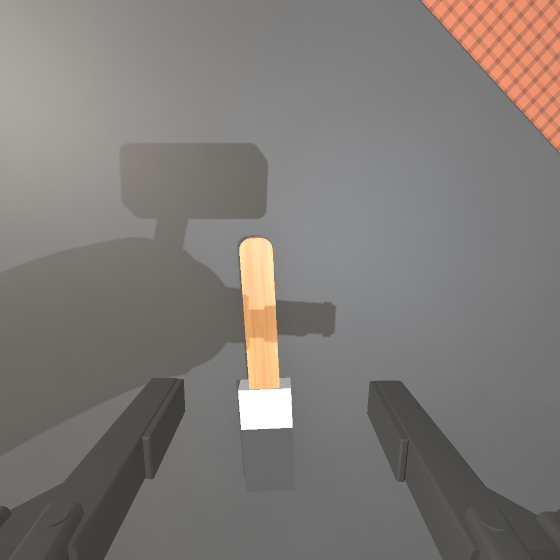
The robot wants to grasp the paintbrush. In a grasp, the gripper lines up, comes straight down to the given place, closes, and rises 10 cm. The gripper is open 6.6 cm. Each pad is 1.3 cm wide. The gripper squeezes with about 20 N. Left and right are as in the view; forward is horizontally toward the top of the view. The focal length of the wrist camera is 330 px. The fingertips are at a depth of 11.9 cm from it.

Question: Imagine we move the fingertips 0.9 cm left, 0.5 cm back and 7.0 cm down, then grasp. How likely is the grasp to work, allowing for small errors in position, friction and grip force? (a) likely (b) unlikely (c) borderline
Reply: c
